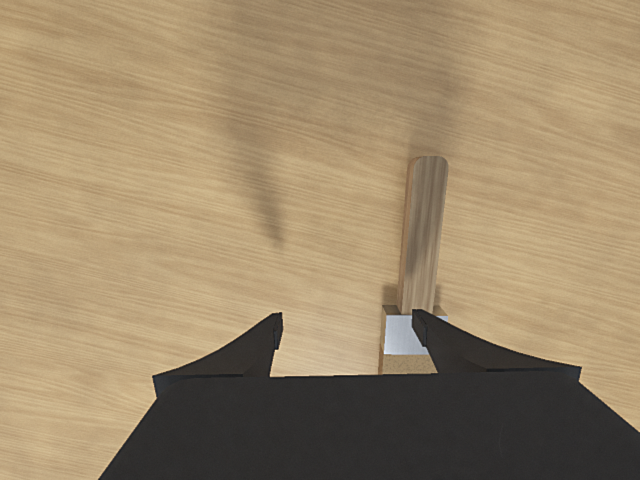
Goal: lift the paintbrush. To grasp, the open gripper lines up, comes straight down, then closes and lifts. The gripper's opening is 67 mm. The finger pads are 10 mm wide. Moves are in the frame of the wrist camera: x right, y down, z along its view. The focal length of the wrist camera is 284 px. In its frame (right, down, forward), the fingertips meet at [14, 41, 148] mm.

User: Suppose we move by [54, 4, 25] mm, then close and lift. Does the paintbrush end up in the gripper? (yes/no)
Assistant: yes
